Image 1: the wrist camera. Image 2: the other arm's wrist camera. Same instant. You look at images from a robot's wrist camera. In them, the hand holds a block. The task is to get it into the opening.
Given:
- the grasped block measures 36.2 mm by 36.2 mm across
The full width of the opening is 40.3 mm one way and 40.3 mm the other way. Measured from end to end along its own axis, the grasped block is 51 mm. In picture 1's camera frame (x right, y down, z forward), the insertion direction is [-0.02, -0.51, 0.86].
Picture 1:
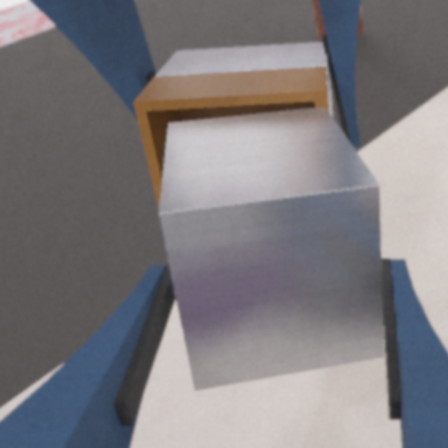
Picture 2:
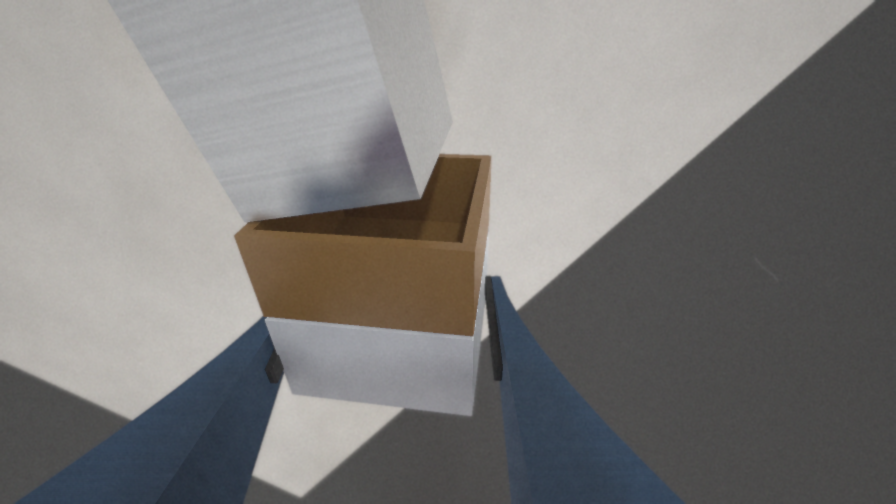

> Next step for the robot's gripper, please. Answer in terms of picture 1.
Tilt the block's tail end 10 degrees to the left and 7 degrees further from the camera, pivoting on its leading end. Shift the block 4 mm to the left and 3 mm further from the camera. Then guide it straight in.
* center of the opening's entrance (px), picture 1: (242, 182)
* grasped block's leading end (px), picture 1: (256, 186)
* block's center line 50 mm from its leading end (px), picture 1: (282, 290)
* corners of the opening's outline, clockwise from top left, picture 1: (145, 111), (314, 101), (327, 245), (178, 254)
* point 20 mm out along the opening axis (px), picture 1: (230, 220)
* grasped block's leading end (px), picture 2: (359, 167)
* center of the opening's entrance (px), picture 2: (384, 188)
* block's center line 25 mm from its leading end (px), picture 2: (310, 43)
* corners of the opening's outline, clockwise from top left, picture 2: (252, 229), (332, 153), (481, 158), (462, 242)
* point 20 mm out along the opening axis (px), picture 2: (373, 95)
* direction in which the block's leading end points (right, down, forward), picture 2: [0.24, 0.79, 0.56]
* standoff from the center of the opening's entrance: 5 mm
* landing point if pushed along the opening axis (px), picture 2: (363, 190)
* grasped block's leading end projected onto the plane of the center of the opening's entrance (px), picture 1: (259, 177)
